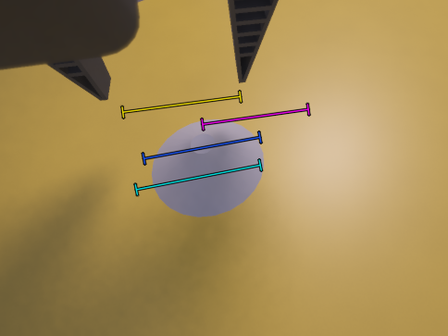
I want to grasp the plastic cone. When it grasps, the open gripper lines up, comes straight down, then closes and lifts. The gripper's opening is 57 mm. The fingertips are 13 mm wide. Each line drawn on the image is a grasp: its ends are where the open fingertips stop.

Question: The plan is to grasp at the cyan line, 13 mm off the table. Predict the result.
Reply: It slips out as the fingers close.
